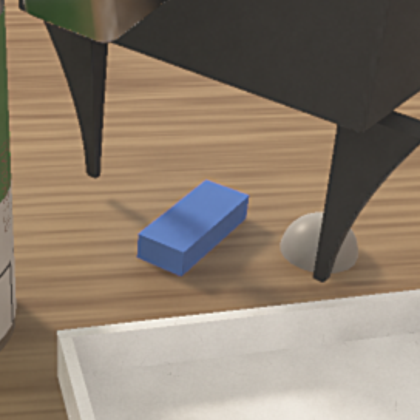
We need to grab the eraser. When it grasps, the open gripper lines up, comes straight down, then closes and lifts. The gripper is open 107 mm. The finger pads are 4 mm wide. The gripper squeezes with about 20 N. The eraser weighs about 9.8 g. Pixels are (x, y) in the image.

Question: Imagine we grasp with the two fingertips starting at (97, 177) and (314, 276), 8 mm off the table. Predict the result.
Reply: It's held firmly, and lifts cleanly.
